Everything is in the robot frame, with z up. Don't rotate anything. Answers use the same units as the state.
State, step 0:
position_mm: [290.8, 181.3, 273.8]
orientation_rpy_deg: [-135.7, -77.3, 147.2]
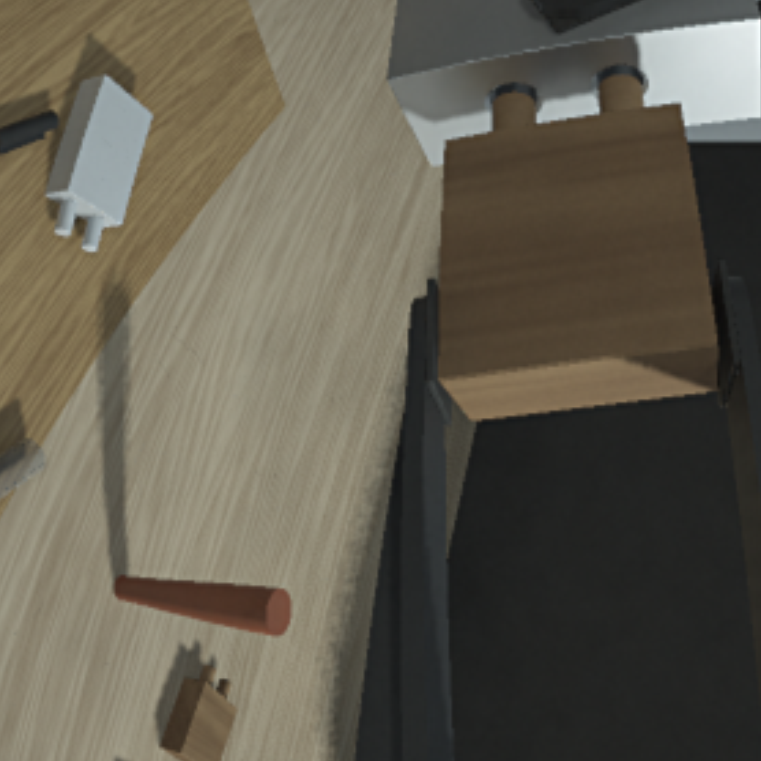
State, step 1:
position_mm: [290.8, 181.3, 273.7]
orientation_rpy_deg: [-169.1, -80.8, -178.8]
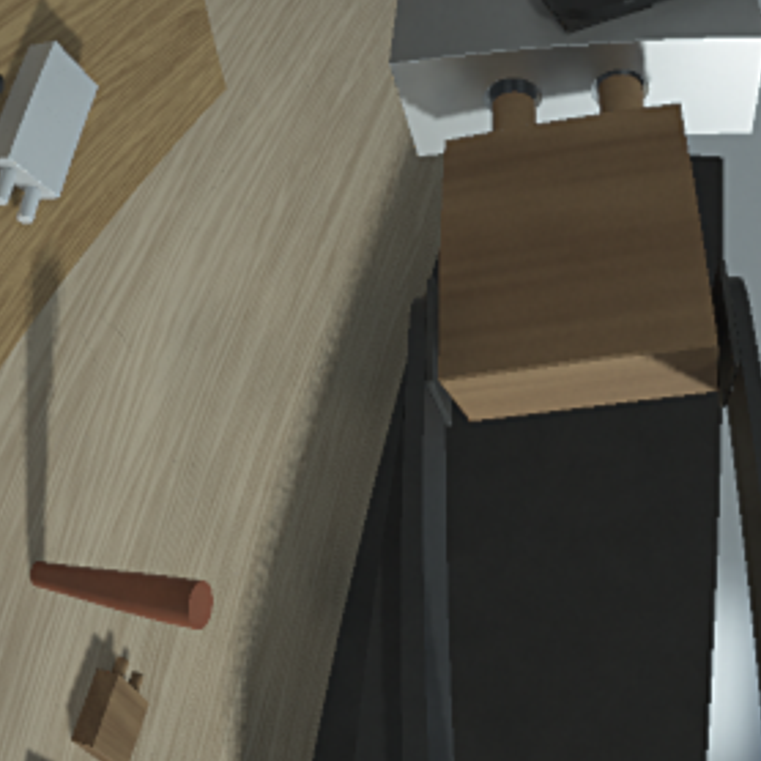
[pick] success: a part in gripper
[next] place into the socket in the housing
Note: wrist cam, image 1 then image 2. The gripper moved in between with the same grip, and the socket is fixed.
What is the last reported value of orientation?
[-169.1, -80.8, -178.8]
